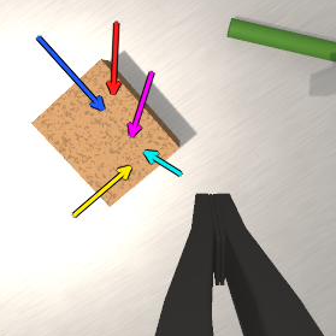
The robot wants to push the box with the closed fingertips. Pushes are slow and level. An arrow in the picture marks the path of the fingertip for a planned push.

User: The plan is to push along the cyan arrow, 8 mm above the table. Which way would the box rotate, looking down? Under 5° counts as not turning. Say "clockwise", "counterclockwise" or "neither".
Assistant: neither
